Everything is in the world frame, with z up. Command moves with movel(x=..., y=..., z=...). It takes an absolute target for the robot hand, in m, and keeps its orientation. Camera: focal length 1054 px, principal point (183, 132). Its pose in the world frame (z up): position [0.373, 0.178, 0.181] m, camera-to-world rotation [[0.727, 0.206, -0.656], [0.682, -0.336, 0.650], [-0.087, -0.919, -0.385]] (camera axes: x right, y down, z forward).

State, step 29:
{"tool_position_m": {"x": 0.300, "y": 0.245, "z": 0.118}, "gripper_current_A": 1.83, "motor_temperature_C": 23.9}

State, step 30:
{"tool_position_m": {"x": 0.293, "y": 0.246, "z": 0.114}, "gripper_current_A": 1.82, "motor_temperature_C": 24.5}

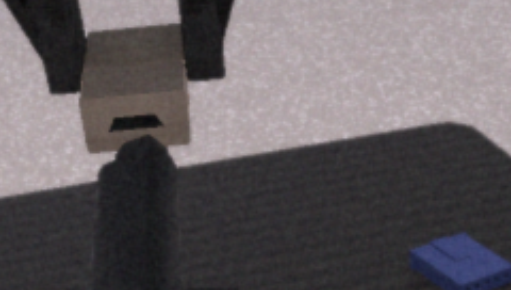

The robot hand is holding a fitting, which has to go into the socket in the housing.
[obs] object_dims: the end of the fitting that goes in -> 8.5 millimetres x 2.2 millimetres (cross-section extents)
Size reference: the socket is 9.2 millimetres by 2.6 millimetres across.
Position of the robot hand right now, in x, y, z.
{"x": 0.293, "y": 0.246, "z": 0.114}

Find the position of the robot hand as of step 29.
{"x": 0.300, "y": 0.245, "z": 0.118}

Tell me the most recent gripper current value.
1.82 A
